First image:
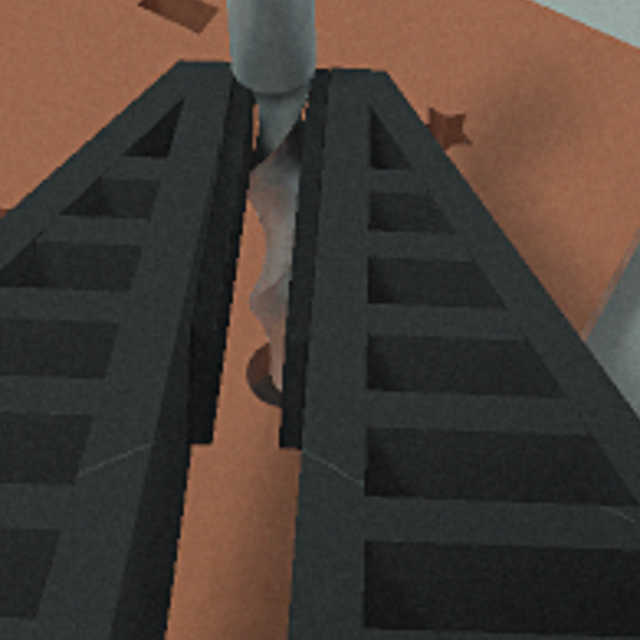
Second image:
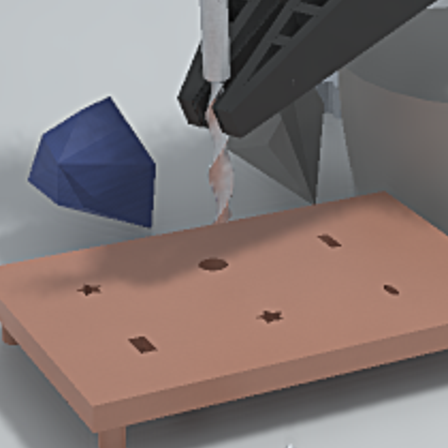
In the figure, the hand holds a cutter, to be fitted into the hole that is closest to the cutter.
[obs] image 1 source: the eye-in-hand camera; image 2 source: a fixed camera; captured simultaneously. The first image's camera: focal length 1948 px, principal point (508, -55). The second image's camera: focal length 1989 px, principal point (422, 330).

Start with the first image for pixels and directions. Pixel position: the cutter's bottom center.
(287, 360)
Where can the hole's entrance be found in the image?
(285, 372)
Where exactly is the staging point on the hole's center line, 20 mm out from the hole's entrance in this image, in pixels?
(289, 233)
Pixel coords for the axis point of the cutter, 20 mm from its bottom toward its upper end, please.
(279, 186)
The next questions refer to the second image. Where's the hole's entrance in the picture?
(213, 264)
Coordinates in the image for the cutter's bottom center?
(222, 219)
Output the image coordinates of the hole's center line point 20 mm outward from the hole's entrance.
(211, 173)
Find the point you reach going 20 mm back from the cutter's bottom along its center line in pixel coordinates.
(219, 130)
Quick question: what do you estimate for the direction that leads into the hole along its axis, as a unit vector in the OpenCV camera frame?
[-0.03, 0.89, 0.45]
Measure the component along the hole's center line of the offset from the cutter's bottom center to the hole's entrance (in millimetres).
8.7
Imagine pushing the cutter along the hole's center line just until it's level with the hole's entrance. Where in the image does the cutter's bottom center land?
(223, 258)
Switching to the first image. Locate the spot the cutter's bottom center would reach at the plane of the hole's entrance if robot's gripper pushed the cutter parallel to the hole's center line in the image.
(285, 416)
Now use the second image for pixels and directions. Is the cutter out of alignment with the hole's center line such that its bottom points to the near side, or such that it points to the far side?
Far side
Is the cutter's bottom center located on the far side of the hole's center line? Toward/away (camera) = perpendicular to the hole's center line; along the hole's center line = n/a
Yes
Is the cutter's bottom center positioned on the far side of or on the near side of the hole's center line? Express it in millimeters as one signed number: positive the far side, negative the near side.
3.1
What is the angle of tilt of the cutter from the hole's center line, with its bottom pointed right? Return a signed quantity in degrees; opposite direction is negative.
1
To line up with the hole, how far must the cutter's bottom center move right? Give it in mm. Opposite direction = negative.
-2.1
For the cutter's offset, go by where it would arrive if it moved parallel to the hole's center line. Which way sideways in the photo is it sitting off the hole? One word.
right
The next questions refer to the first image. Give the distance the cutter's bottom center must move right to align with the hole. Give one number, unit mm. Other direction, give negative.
-0.2
